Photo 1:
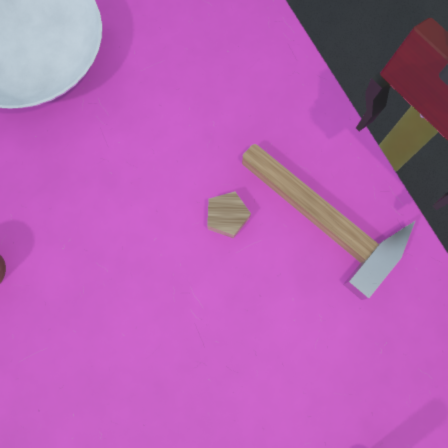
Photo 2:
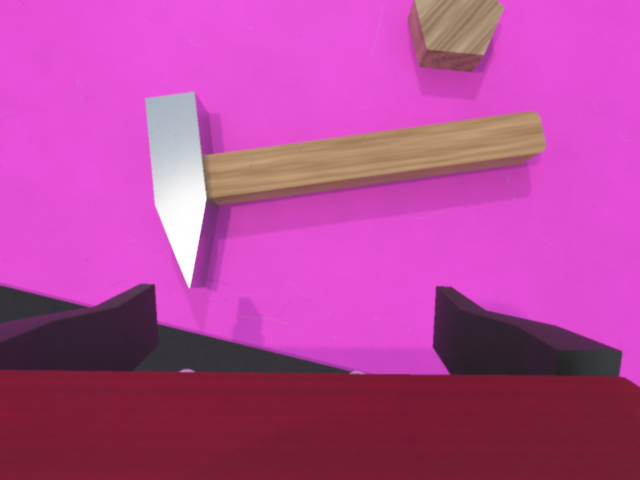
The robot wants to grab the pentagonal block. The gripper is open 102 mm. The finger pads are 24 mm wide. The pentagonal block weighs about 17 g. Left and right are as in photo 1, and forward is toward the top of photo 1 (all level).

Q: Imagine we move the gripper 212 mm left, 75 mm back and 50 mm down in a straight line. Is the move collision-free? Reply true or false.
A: true
